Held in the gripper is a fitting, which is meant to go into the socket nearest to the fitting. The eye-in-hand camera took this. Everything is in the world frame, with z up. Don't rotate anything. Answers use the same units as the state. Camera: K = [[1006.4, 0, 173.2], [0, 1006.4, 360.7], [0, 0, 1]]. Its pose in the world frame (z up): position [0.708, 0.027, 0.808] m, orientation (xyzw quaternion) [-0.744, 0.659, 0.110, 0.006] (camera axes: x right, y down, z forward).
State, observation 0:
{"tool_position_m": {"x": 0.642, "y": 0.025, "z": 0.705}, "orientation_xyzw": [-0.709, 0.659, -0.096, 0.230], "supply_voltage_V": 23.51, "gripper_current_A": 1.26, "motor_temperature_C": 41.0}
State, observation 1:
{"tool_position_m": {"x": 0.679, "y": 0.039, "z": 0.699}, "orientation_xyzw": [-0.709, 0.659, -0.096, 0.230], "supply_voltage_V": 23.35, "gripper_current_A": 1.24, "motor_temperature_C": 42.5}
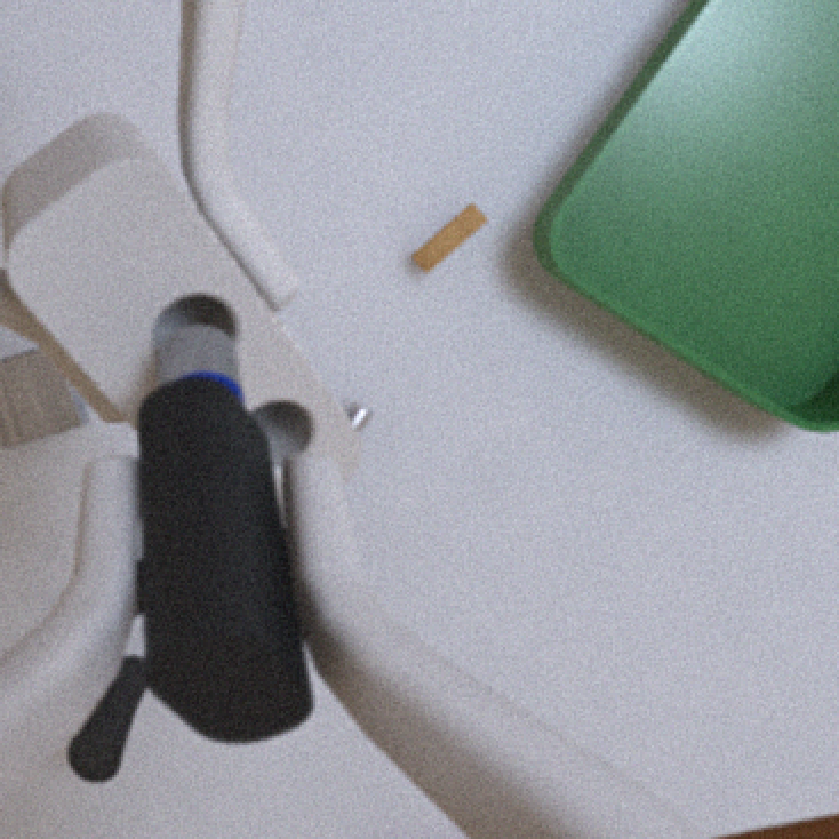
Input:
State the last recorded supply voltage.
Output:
23.35 V

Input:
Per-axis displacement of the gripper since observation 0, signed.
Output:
{"x": 0.037, "y": 0.014, "z": -0.006}

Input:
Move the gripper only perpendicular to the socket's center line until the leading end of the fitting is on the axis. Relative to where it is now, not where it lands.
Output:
{"x": 0.001, "y": 0.000, "z": 0.000}

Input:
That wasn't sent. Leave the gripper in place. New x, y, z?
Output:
{"x": 0.679, "y": 0.039, "z": 0.699}
